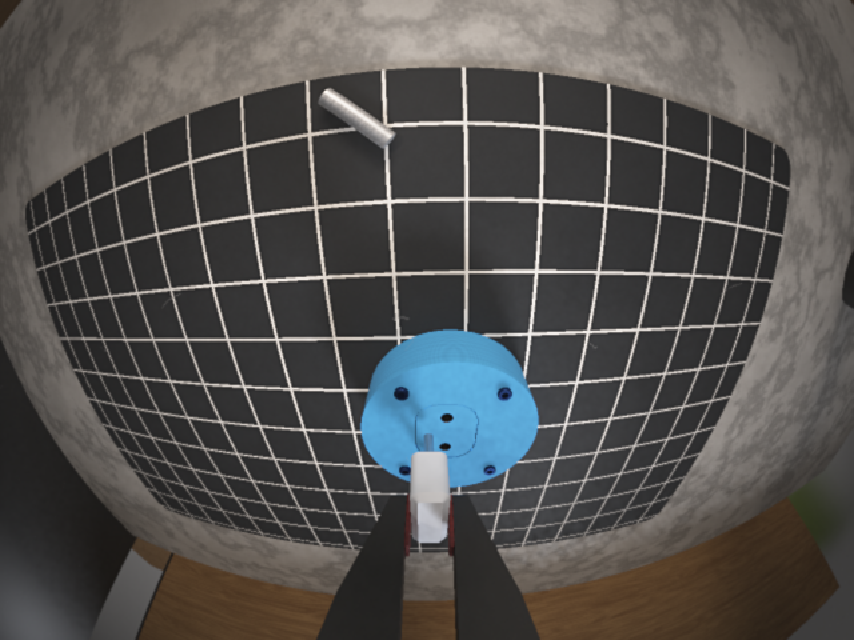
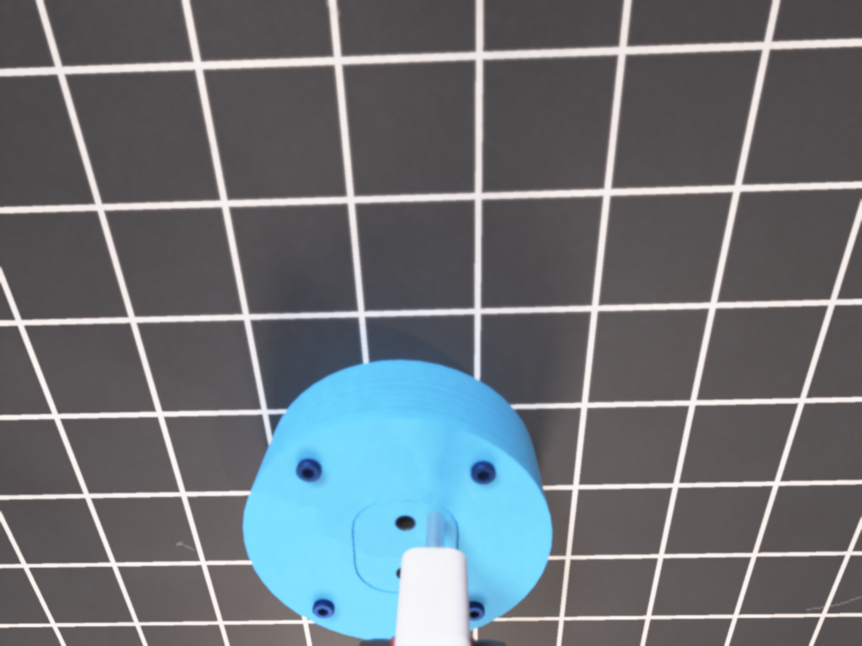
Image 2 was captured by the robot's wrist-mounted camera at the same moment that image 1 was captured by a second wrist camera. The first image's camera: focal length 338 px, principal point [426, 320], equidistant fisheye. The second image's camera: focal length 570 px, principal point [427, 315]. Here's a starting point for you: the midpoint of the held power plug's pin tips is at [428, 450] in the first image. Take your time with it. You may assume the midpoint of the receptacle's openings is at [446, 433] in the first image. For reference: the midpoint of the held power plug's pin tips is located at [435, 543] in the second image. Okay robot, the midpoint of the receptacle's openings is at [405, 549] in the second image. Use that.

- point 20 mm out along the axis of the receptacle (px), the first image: [447, 466]
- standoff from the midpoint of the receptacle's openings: 4.4 mm
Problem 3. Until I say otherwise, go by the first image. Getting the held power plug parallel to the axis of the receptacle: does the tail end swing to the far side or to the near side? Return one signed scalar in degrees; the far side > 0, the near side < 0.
+0.6
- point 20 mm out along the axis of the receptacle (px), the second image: [401, 616]
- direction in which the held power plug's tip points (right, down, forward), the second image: [0.03, -0.45, 0.89]
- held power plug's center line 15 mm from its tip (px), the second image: [434, 595]
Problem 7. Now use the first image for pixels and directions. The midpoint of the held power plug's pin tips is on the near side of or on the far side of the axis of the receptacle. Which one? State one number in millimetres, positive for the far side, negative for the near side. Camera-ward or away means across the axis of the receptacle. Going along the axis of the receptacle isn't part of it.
+6.8
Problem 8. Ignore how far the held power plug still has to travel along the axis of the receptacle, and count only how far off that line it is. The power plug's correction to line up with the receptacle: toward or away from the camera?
Toward
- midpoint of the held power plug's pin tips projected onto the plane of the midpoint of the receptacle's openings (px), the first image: [428, 443]
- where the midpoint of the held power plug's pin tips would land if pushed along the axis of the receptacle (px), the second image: [435, 530]
